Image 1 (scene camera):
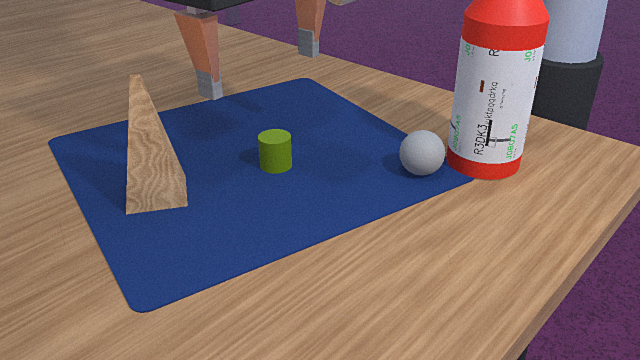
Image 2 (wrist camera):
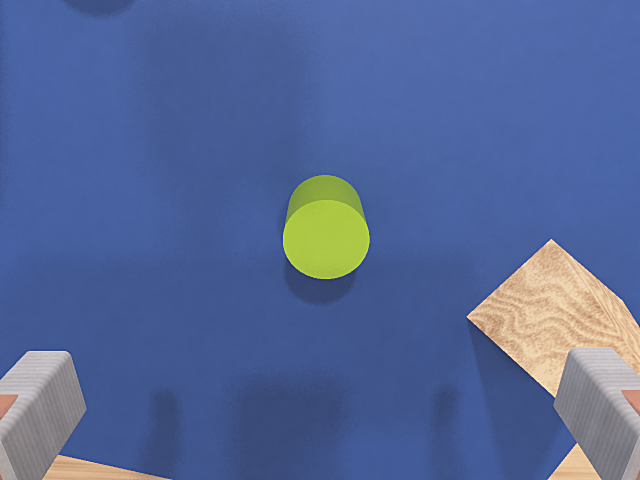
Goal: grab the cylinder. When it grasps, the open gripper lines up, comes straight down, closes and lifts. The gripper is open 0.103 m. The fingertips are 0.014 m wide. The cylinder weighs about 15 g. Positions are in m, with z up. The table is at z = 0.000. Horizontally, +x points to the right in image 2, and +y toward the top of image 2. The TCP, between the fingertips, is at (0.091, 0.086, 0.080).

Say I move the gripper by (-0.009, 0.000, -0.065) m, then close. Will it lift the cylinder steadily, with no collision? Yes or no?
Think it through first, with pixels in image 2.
Open fingertips: (146, 249) and (439, 247)
Their height above the table: 0.014 m
Way in: clear.
The fingers overlap it by 0.014 m from their tips.
Width at the pads: 0.026 m
Once gripped, the pads press on it about 10° from head-on.
Weight: about 15 g
Center of mass: (325, 224), 0.009 m horizontally from the middle of where it's gripped
The pads can hold that.
Answer: Yes
